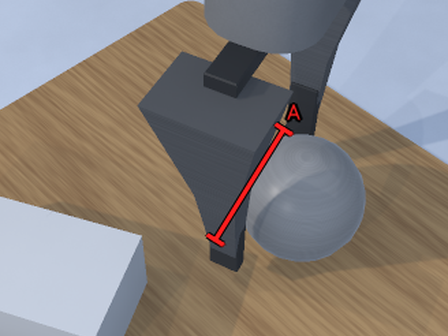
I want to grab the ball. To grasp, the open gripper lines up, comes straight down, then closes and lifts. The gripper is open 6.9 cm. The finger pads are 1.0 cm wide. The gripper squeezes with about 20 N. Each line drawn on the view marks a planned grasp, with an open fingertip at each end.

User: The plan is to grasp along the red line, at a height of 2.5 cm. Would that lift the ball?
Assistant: No.
